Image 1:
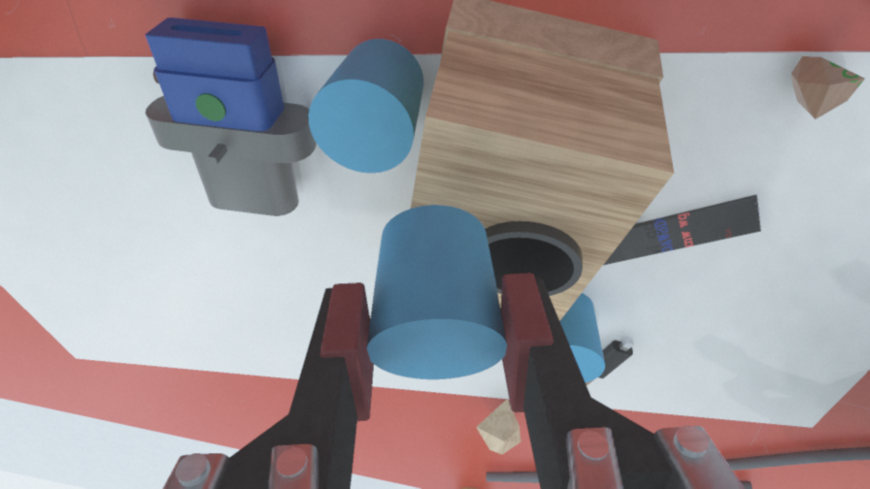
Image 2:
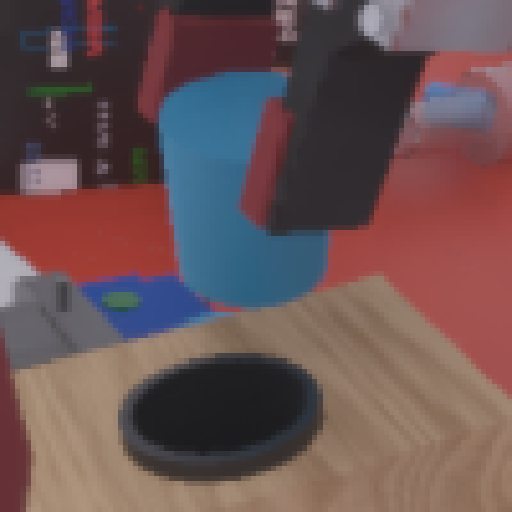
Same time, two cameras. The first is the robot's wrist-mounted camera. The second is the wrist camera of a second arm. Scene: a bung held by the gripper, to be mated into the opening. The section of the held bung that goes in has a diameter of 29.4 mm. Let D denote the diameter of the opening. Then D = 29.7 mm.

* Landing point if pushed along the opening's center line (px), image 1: (439, 211)
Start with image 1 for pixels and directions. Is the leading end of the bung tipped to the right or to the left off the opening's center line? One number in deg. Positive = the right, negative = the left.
-11
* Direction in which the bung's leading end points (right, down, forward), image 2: [0.00, 0.86, 0.52]
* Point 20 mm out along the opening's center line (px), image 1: (518, 327)
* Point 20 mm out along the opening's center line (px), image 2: (202, 299)
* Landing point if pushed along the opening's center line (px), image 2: (259, 309)
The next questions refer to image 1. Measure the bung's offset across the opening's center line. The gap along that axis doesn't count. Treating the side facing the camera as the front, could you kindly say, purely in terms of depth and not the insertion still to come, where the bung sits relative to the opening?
In front of it
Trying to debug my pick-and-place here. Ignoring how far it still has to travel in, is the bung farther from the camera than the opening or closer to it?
Closer
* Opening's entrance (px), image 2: (219, 404)
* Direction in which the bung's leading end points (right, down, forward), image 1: [-0.02, -0.80, 0.60]
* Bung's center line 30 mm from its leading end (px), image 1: (436, 345)
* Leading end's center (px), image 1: (433, 239)
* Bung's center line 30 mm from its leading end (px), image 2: (249, 122)
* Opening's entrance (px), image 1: (522, 268)
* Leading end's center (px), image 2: (253, 264)
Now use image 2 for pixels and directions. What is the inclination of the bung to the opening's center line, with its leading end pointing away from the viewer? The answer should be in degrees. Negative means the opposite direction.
10
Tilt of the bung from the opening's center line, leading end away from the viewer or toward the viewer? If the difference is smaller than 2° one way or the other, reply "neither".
Away
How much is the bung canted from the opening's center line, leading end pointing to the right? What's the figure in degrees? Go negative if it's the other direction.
-5
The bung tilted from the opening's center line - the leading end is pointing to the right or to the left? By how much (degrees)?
Left, 5°
